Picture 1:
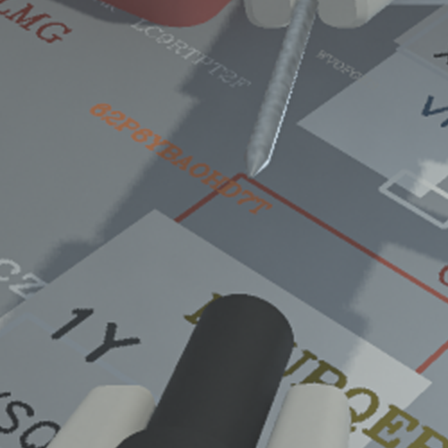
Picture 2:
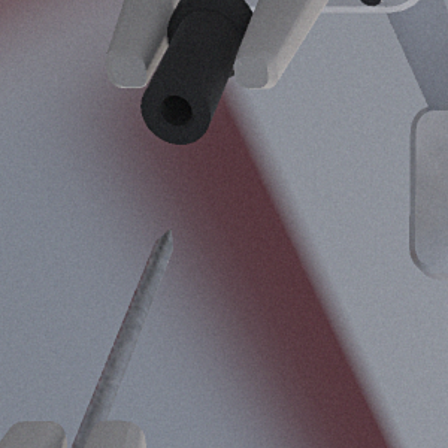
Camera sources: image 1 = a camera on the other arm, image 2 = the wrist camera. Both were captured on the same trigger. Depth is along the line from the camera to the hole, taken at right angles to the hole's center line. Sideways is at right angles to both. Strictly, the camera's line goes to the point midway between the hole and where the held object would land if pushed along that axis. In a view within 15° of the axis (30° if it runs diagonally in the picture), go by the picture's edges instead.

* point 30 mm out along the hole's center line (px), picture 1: [307, 191]
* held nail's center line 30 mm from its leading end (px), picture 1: [296, 36]
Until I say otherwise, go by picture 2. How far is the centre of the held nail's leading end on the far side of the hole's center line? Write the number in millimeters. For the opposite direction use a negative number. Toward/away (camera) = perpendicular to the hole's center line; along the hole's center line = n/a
+9.5
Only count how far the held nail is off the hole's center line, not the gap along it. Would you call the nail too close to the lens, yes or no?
No
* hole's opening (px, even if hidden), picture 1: [246, 335]
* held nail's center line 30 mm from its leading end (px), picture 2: [107, 387]
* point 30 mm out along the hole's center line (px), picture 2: [120, 231]
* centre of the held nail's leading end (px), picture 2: [170, 230]
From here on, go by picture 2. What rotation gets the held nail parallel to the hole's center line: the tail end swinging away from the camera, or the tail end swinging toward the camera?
toward
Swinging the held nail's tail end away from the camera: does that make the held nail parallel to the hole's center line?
no
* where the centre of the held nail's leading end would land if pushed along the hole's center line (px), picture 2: [186, 191]
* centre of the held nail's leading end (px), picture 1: [250, 177]
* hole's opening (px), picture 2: [175, 112]
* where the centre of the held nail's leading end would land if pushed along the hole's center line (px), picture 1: [224, 229]
